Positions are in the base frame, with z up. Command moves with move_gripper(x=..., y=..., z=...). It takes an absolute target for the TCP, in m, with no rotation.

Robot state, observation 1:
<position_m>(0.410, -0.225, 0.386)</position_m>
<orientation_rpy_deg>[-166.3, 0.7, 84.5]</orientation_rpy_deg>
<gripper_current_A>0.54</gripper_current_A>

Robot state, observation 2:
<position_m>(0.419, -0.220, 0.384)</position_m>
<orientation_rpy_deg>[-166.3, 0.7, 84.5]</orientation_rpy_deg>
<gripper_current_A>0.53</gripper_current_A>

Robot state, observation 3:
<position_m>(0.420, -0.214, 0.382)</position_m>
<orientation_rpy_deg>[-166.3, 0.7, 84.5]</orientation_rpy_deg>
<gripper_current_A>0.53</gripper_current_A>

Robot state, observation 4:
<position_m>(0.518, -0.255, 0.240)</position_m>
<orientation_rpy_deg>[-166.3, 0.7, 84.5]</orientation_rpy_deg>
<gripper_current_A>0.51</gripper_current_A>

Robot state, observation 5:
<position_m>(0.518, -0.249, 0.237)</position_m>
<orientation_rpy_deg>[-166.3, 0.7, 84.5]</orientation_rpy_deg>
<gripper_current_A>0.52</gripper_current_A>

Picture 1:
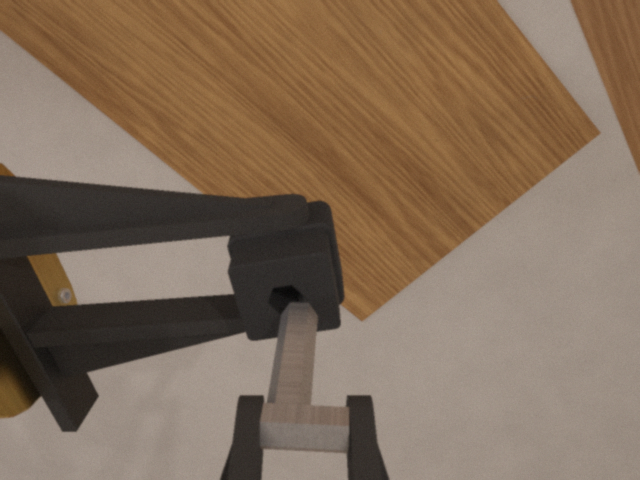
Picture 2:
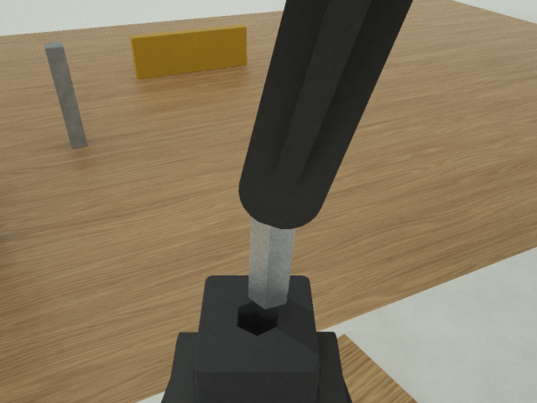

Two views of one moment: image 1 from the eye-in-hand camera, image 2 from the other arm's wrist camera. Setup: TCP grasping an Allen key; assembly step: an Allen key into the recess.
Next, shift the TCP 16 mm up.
move_gripper(x=0.518, y=-0.249, z=0.253)
